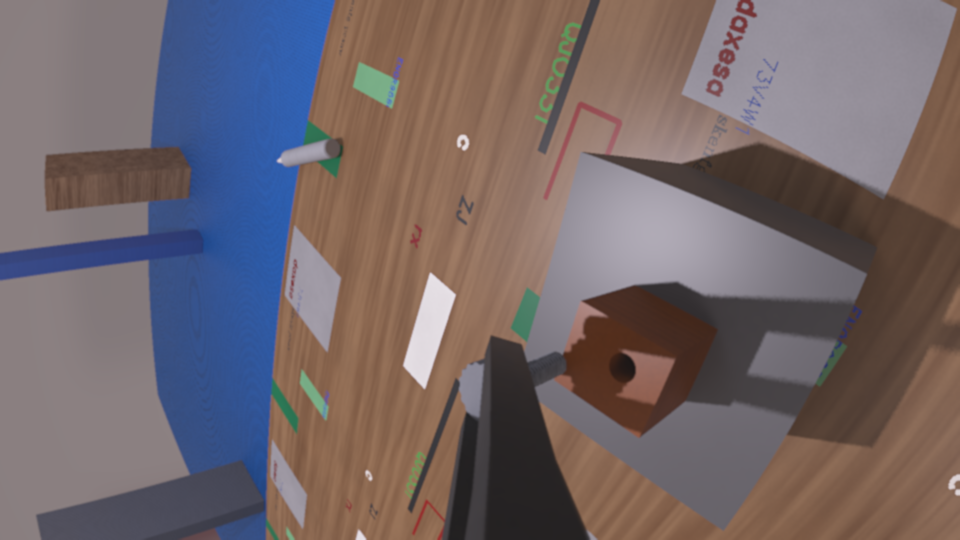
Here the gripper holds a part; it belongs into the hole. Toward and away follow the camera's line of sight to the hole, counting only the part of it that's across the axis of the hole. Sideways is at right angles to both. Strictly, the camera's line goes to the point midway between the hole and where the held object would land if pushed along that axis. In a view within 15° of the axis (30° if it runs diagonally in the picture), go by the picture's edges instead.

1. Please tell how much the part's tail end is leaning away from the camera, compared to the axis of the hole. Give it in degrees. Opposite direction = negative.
1.5

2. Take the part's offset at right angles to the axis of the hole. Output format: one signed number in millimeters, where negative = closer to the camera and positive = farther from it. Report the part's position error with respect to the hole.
16.1

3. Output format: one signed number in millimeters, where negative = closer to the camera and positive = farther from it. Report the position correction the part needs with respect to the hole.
-16.1
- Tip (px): [557, 362]
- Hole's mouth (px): [622, 368]
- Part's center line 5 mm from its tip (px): [543, 368]
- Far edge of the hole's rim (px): [610, 373]
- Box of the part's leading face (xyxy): [547, 351, 566, 374]
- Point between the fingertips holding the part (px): [490, 385]
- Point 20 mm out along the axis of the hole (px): [568, 396]
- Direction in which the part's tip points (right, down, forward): [0.72, -0.16, 0.68]

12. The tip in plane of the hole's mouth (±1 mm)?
Yes
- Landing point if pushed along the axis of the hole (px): [557, 362]
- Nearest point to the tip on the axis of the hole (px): [621, 368]
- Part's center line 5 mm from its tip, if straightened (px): [544, 368]
